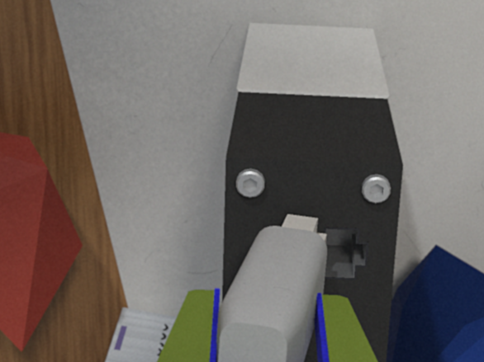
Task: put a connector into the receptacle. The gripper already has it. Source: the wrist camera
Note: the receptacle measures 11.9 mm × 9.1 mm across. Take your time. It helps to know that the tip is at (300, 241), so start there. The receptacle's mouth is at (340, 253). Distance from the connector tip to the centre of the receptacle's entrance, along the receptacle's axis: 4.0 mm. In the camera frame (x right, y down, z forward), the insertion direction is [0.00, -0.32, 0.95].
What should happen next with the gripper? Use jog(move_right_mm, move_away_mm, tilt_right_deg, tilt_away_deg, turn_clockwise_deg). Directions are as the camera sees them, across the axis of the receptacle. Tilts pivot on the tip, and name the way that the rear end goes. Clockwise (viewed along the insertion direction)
jog(8.6, 5.5, 8, 6, -2)

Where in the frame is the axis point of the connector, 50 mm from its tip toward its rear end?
(255, 352)

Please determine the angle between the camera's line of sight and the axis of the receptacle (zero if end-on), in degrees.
29°

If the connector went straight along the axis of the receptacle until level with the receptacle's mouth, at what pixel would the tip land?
(300, 232)
